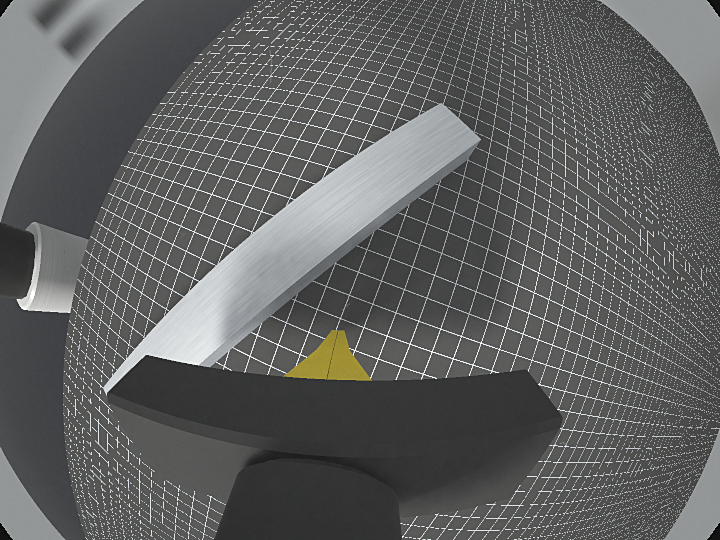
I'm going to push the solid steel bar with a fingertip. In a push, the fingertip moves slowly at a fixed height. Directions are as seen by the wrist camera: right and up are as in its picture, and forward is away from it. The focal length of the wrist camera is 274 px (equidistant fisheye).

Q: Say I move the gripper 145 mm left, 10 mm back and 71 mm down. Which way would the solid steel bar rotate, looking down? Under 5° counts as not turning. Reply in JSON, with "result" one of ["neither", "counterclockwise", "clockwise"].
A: {"result": "neither"}
